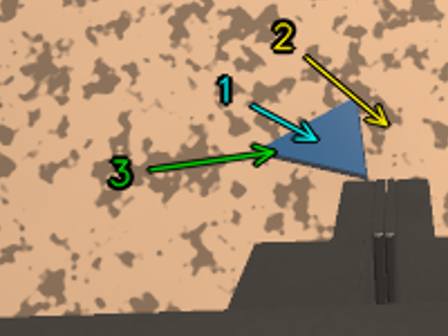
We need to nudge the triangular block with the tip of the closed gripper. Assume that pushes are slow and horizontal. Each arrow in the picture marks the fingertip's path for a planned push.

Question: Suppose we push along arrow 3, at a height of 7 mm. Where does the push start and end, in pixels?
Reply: From (150, 169) to (272, 152)

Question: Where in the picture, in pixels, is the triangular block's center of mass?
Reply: (328, 143)

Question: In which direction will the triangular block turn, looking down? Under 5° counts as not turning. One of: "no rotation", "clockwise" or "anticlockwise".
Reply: no rotation
